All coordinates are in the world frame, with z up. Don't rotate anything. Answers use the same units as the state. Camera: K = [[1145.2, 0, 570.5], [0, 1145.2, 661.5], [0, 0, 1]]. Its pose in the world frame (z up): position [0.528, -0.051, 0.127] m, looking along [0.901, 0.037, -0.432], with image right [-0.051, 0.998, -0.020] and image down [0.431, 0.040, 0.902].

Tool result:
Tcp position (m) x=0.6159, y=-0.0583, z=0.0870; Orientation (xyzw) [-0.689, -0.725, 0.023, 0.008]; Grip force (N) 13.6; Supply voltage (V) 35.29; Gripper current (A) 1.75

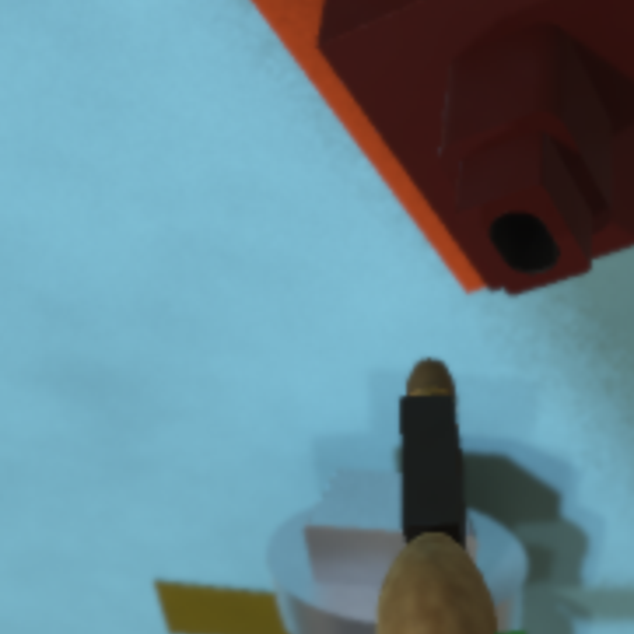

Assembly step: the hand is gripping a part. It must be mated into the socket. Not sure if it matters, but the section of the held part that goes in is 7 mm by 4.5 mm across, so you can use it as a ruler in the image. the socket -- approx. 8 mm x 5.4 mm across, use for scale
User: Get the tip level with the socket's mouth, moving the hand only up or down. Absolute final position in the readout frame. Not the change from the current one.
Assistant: x=0.6159, y=-0.0583, z=0.0713
